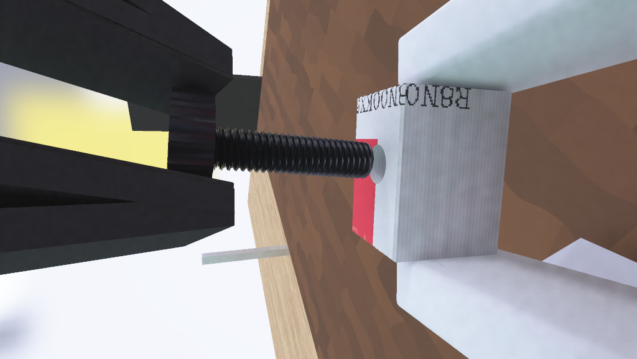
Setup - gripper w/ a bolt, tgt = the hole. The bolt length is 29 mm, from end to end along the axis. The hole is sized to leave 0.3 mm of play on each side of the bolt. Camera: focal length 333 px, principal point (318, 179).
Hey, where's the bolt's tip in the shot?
(364, 160)

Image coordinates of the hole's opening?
(376, 164)

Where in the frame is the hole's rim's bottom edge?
(376, 183)

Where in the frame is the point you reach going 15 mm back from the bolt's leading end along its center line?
(274, 153)

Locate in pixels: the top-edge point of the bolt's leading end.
(365, 142)

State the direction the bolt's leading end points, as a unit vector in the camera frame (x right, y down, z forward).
[0.92, 0.05, 0.40]

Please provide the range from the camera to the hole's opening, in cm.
5.7 cm

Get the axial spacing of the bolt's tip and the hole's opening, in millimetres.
2.8

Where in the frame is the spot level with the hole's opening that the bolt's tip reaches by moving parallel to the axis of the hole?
(380, 160)

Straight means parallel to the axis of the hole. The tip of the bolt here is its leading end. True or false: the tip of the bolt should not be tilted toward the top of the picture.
False

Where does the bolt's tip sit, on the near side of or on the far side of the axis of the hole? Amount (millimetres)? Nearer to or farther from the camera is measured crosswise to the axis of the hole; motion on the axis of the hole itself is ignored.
1.3 mm to the near side

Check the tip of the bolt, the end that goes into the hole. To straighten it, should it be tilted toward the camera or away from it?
Toward the camera

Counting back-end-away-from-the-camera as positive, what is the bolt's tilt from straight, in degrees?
-7.6 degrees

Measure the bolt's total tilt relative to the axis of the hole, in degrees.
8.3
